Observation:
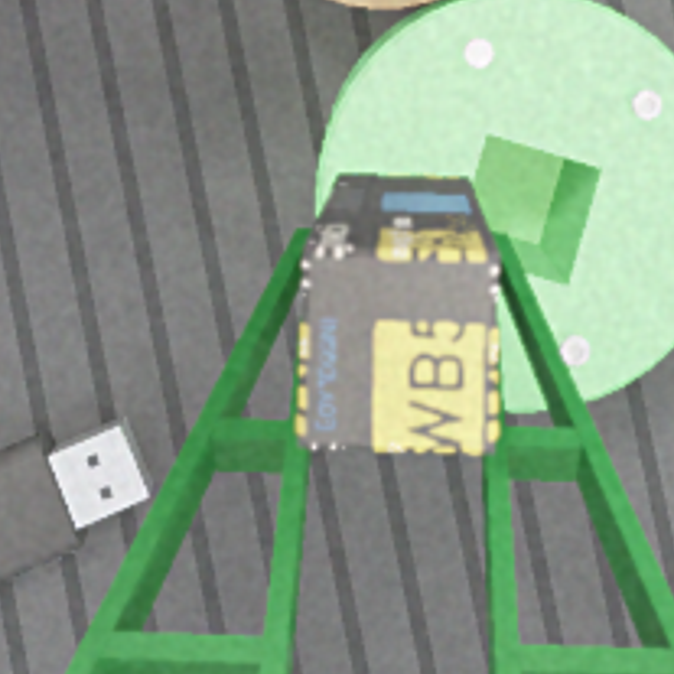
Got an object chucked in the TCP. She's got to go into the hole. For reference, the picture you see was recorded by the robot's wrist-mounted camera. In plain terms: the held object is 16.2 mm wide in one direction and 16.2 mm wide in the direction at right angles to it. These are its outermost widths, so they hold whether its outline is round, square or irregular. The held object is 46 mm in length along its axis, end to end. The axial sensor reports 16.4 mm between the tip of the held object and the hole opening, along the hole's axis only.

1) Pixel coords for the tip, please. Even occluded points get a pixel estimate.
(401, 240)
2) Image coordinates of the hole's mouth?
(527, 209)
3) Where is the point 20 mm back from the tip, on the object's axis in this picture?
(400, 277)
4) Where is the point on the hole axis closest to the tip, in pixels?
(547, 235)
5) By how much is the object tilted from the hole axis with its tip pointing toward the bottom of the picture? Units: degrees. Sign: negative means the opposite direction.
+1.5
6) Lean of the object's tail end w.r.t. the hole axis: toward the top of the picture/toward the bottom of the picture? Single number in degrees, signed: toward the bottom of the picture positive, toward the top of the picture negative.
-1.5
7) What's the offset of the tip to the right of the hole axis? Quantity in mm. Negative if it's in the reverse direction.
-18.0
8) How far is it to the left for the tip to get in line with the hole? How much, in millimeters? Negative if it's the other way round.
-18.0
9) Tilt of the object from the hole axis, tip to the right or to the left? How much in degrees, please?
Right, 2.5 degrees
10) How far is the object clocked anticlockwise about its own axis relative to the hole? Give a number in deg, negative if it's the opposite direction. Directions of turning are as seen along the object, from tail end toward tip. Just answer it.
+15.6
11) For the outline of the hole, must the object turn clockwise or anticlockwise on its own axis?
Clockwise
